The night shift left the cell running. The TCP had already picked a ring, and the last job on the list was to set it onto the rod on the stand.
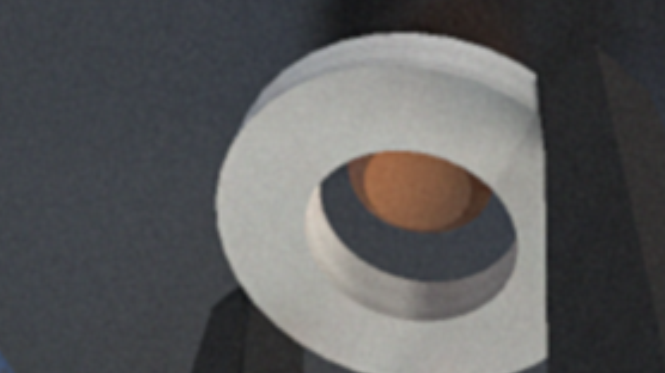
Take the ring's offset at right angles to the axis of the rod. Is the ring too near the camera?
No
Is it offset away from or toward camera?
Away
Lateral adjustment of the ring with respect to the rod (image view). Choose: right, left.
Left
